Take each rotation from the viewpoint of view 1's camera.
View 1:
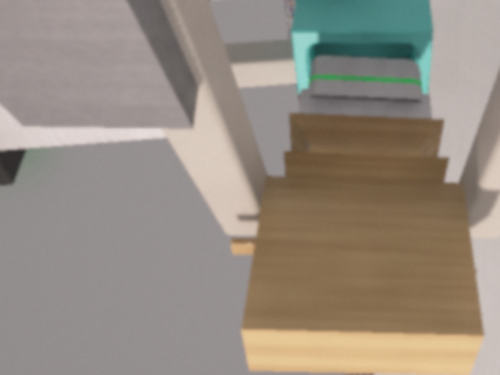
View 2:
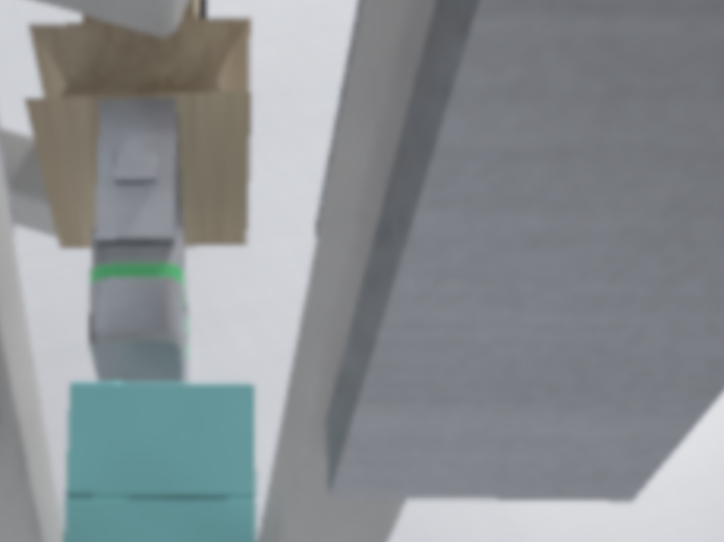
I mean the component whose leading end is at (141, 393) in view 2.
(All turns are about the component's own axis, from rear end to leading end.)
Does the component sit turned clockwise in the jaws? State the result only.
Yes

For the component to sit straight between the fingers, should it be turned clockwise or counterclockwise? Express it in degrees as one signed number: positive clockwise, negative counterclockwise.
-2
